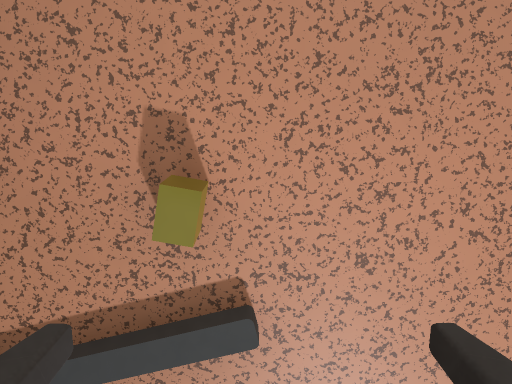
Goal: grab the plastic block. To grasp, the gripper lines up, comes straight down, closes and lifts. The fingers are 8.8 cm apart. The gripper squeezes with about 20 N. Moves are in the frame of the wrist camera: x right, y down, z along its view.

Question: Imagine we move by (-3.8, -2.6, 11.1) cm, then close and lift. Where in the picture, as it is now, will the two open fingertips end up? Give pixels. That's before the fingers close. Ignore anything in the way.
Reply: (98, 211) and (264, 211)

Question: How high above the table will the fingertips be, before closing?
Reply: 1.5 cm

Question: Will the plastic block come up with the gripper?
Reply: Yes
